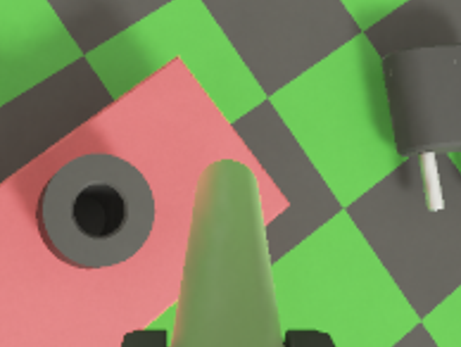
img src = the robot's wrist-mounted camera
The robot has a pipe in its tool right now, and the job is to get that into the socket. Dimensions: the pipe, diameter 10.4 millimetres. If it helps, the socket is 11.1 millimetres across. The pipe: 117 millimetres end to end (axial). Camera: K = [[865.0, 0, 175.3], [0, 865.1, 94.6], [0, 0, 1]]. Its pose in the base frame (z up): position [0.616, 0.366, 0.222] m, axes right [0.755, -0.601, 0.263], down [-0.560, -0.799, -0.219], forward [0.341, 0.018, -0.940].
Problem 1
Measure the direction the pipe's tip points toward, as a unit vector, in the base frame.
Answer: [0.45, 0.07, -0.89]

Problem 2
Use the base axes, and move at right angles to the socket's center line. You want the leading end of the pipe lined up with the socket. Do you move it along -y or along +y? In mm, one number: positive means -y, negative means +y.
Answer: -9

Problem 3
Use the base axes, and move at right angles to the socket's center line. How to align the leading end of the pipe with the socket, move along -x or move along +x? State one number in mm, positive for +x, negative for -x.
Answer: -10

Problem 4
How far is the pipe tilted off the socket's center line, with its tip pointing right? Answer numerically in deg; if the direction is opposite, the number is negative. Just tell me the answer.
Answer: 18

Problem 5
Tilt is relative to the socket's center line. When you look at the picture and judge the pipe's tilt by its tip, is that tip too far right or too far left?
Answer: The tip is too far right.

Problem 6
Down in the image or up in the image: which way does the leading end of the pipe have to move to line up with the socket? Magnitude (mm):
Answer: up, 1 mm

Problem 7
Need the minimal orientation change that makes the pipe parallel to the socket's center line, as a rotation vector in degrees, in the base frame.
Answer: [-4, 27, 0]

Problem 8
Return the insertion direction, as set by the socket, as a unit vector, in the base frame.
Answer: [0.00, 0.00, -1.00]

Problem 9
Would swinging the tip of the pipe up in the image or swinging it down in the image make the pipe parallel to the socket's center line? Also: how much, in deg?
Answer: down, 20°

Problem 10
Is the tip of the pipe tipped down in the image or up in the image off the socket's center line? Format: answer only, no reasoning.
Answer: up

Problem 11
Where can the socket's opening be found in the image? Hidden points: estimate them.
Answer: (99, 209)

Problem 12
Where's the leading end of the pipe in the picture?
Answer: (227, 189)

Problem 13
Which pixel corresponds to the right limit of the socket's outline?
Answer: (125, 210)

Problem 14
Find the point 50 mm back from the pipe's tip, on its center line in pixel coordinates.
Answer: (227, 290)

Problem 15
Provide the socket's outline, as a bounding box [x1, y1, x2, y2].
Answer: [73, 183, 125, 235]

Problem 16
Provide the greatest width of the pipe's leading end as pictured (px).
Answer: 62 px

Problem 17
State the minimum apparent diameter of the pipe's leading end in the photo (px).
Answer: 60 px

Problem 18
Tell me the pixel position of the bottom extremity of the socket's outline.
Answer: (99, 235)

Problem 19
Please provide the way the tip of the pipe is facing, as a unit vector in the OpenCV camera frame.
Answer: [0.06, -0.11, 0.99]

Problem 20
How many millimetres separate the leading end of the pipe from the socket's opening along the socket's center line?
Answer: Unclear from nearly end-on: roughly 34 to 53 mm. A side view would settle it.

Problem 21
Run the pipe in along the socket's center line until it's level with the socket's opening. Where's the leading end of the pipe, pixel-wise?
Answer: (161, 213)

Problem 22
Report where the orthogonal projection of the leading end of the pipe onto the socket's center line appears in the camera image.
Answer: (148, 183)
